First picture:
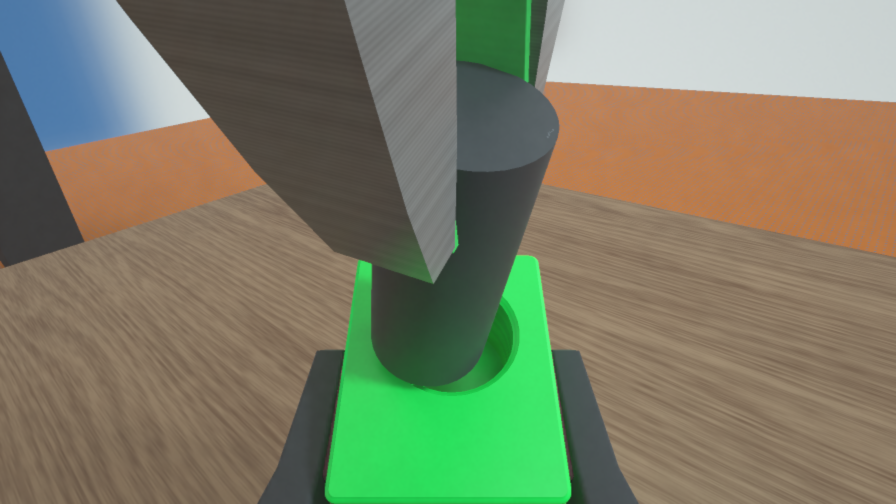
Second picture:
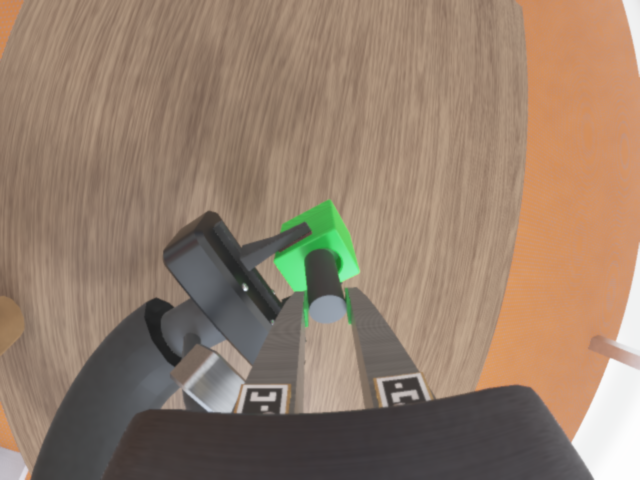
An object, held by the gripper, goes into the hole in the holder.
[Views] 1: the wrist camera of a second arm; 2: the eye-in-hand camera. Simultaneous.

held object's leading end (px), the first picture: [428, 333]
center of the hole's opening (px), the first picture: [451, 330]
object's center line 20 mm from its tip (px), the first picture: [440, 264]
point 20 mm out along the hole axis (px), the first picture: [452, 265]
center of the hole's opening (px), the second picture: [324, 264]
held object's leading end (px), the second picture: [319, 262]
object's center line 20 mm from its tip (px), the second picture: [322, 280]
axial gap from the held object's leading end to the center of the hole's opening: 1.9 mm
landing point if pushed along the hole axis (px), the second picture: [319, 260]
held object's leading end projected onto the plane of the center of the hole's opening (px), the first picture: [428, 338]
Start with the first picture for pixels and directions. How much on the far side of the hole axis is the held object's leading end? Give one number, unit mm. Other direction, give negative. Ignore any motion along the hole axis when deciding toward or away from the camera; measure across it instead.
-1.5
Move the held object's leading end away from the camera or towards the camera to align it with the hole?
away
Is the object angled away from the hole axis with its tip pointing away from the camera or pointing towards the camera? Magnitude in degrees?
1 degree towards
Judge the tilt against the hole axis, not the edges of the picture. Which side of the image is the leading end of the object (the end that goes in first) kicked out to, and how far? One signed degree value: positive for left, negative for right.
7°
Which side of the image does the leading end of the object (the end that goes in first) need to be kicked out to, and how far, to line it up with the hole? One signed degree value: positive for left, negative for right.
-7°
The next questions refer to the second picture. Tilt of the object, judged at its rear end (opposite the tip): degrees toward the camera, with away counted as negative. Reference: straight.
-6°
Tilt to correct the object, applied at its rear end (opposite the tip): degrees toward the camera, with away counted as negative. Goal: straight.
6°
